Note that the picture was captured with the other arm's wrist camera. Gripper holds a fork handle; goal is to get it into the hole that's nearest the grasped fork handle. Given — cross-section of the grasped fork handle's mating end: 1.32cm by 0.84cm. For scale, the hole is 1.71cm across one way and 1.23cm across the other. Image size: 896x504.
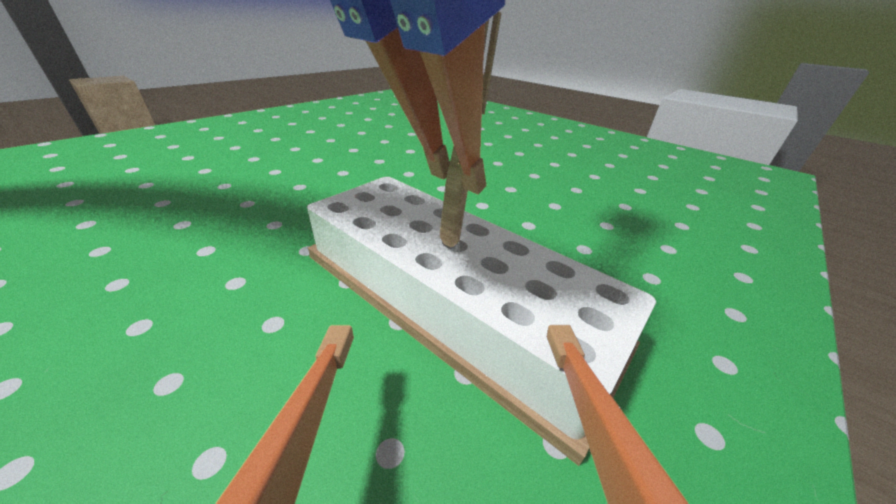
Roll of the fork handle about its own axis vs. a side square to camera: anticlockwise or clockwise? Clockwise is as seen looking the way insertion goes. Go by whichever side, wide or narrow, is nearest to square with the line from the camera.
Clockwise
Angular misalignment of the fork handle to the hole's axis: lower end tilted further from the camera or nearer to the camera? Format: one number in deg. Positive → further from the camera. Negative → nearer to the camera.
-2.6
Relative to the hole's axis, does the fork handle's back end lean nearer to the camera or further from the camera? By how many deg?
Further, 2.6 deg
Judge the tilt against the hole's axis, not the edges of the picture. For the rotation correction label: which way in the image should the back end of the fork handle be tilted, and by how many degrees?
Left, 3.9°
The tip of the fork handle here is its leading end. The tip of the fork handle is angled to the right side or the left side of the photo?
It is angled to the left side.
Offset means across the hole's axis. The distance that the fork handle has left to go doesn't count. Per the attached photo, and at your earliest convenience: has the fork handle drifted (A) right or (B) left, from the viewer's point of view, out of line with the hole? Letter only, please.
B
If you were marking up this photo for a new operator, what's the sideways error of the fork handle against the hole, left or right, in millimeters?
Left, 4 mm
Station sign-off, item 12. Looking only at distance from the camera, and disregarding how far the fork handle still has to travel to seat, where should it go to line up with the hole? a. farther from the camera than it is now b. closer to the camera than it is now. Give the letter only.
a
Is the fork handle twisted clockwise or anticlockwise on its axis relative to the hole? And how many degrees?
Anticlockwise, 1.0 deg
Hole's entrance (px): (454, 244)
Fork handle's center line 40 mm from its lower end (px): (457, 179)
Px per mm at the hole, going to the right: 1.6
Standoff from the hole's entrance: 5 mm
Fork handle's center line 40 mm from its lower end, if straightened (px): (452, 180)
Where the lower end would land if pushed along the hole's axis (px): (448, 250)
